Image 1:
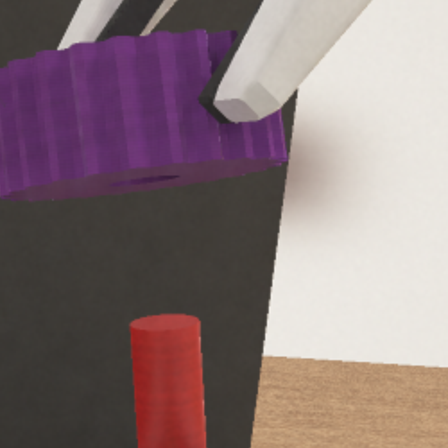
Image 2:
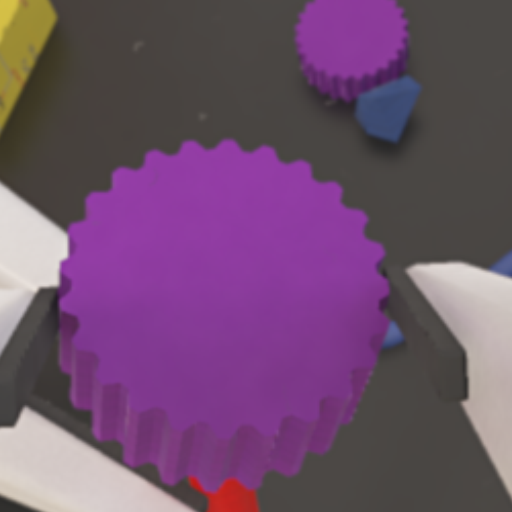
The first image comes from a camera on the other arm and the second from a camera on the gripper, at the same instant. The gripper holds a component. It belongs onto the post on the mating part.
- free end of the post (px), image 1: [164, 322]
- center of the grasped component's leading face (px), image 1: [144, 180]
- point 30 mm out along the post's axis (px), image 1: [149, 72]
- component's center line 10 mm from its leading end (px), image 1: [133, 99]
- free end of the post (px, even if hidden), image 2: [204, 405]
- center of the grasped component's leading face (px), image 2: [214, 337]
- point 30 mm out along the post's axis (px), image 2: [175, 280]
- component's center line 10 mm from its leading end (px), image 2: [222, 295]
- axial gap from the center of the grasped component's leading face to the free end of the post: 17.1 mm
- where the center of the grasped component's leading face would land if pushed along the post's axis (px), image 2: [227, 404]
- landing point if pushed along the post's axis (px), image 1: [152, 318]
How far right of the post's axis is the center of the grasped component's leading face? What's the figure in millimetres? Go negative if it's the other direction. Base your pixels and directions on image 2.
2.9
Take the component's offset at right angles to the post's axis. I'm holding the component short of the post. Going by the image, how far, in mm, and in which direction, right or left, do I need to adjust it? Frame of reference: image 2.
2.9 mm, left
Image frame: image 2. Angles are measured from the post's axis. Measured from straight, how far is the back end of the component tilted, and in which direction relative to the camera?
4°, toward the camera
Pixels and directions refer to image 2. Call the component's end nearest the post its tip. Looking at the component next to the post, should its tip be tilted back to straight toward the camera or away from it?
Its tip should be tilted back toward the camera.
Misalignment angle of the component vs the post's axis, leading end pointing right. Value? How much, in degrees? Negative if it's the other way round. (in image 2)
-10
